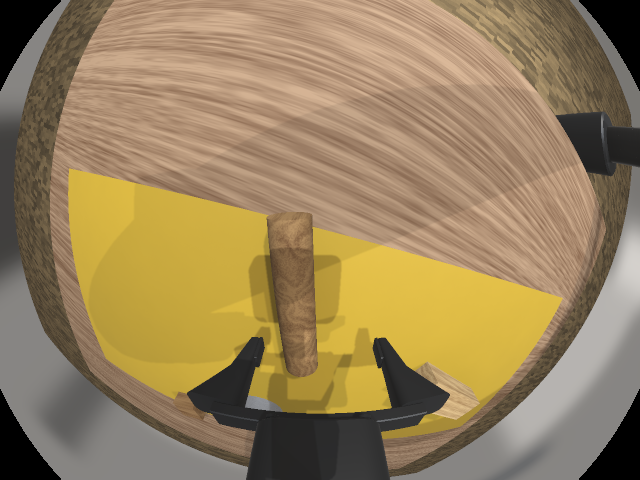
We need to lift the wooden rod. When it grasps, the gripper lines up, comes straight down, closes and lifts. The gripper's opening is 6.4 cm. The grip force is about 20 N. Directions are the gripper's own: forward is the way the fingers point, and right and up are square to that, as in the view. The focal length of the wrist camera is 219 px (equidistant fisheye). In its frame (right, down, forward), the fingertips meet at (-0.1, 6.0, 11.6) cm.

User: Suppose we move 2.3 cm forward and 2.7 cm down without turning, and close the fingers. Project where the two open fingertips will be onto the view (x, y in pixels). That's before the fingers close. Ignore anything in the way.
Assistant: (274, 347) and (361, 347)

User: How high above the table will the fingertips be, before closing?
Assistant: 0.9 cm

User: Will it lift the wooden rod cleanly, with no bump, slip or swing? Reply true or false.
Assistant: true
